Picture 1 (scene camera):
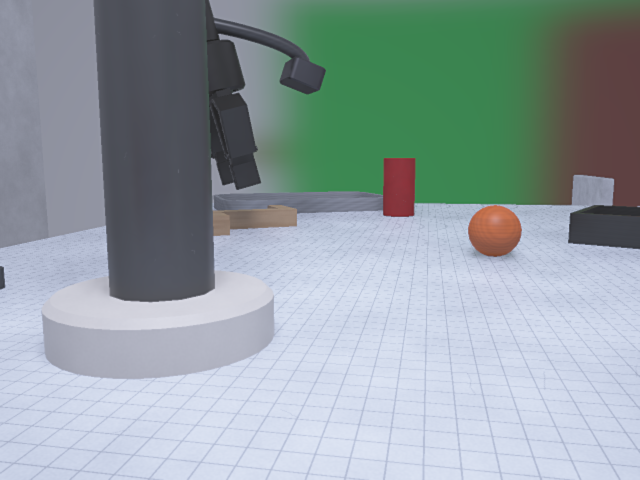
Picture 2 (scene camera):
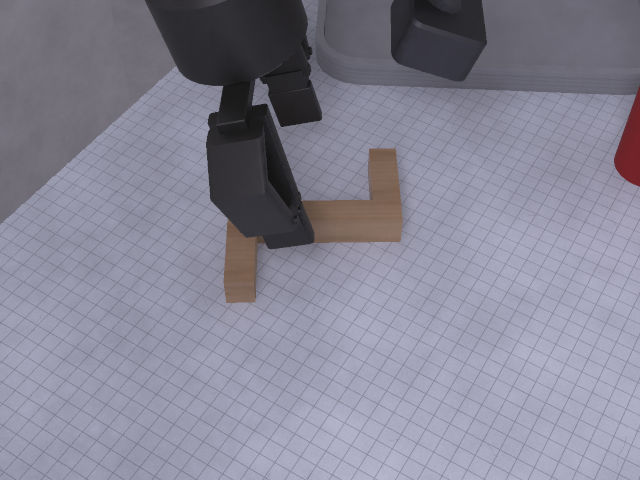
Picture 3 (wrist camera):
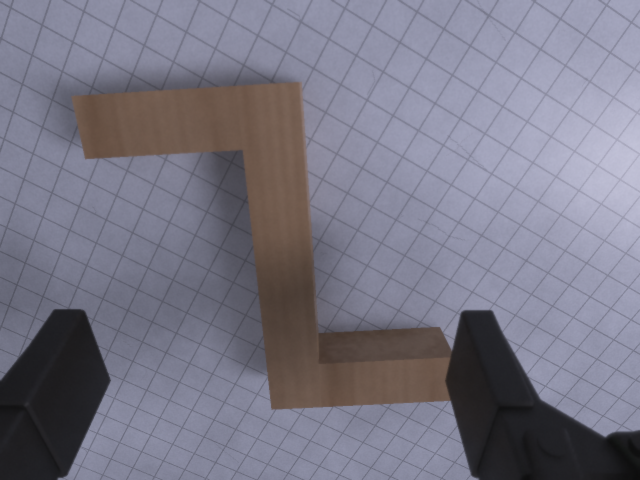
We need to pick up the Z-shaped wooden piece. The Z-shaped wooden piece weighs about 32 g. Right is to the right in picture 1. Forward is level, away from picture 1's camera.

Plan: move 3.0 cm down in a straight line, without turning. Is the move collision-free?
Yes.
